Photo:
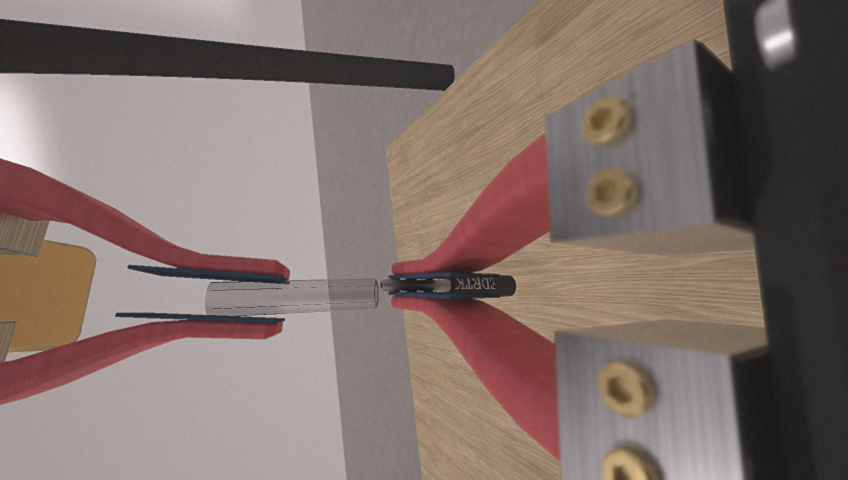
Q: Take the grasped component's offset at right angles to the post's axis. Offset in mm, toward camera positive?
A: 3 mm

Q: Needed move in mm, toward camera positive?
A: -3 mm

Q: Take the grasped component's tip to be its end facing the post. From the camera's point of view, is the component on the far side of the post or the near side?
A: The near side

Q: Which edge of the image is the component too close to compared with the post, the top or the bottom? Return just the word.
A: bottom

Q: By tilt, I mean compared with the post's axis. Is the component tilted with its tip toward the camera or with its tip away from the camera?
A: It's tilted 10° with its tip toward the camera.

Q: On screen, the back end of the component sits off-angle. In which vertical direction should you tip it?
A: Up

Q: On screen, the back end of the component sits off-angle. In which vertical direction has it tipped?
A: Down

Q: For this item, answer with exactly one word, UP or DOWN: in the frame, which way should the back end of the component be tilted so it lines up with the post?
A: UP
